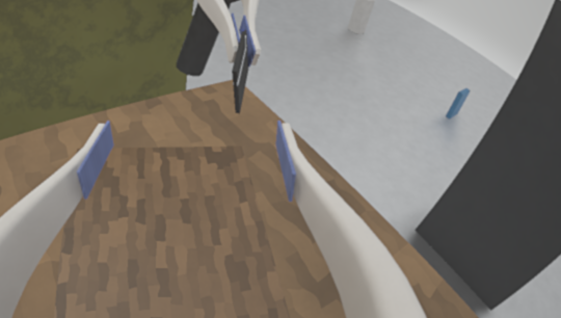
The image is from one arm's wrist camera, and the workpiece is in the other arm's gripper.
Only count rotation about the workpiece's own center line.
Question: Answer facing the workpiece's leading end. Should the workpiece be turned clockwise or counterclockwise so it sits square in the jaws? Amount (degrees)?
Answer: Clockwise, 18°
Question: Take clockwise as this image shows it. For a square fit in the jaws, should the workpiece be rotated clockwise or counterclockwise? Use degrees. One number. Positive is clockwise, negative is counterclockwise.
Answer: 18
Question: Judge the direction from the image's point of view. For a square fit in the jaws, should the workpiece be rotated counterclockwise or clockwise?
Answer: Clockwise
